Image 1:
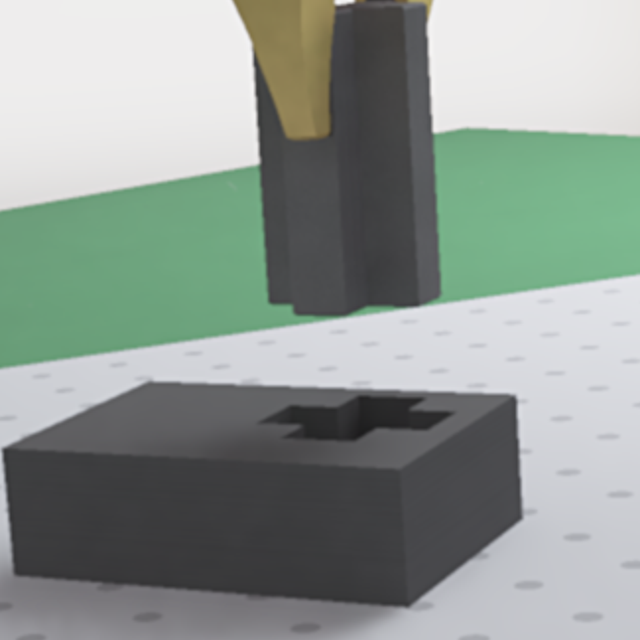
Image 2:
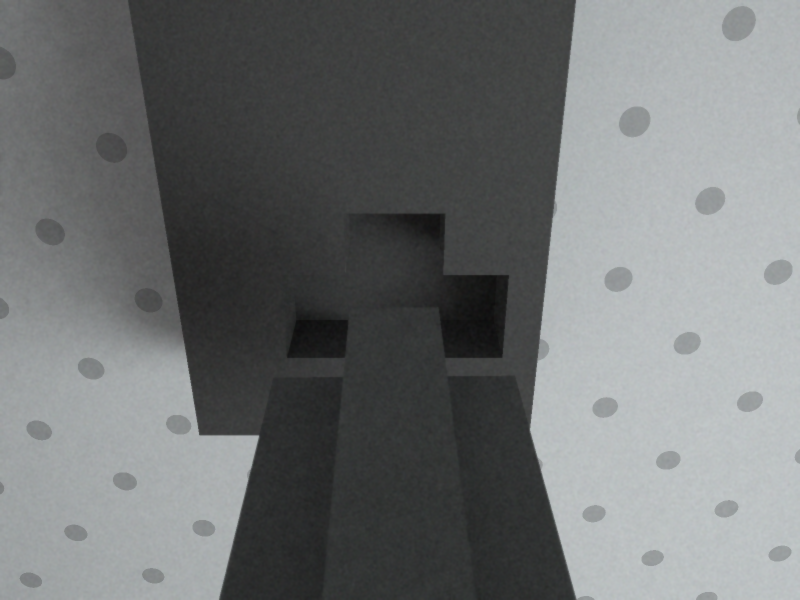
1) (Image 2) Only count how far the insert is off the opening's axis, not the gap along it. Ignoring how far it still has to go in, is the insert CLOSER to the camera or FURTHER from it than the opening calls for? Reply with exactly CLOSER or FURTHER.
FURTHER
